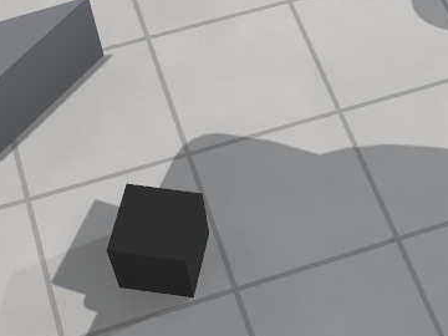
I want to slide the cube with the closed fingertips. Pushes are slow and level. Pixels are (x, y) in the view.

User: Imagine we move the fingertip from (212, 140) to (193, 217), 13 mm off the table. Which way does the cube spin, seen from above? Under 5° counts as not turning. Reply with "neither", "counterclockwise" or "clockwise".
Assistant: clockwise
